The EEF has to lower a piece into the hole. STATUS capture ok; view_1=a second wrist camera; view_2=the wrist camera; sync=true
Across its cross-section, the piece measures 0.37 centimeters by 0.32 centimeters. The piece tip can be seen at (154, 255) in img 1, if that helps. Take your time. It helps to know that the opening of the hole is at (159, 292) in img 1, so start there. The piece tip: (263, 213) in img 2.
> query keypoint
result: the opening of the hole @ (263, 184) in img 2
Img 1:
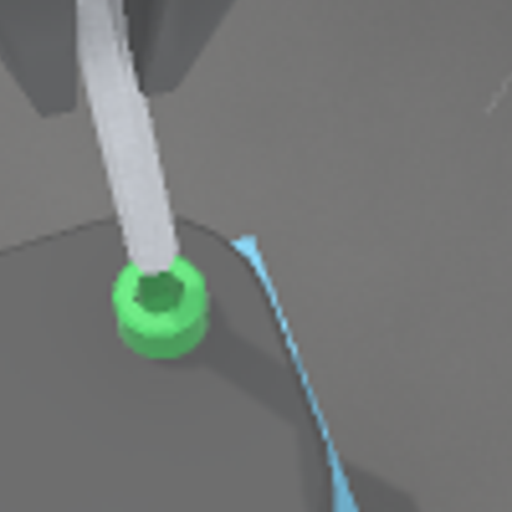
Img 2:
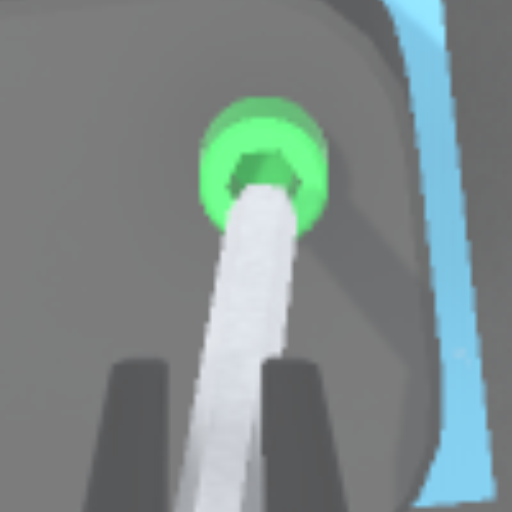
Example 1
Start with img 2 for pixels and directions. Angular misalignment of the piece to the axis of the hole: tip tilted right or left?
right

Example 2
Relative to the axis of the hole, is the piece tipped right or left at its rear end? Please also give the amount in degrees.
2.6 degrees left

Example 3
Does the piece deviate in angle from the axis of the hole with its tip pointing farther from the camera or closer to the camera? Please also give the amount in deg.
0.5 degrees closer

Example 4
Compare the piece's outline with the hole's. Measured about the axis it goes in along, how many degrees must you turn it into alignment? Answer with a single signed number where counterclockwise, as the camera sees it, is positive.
+11.6 degrees

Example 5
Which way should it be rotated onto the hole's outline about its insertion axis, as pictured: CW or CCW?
CCW
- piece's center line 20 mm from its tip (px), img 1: (124, 128)
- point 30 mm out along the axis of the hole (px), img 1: (133, 95)
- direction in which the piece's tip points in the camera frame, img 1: [0.07, 0.42, 0.90]
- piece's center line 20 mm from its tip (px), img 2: (243, 347)
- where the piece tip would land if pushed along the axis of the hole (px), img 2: (263, 180)
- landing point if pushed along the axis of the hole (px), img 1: (158, 289)
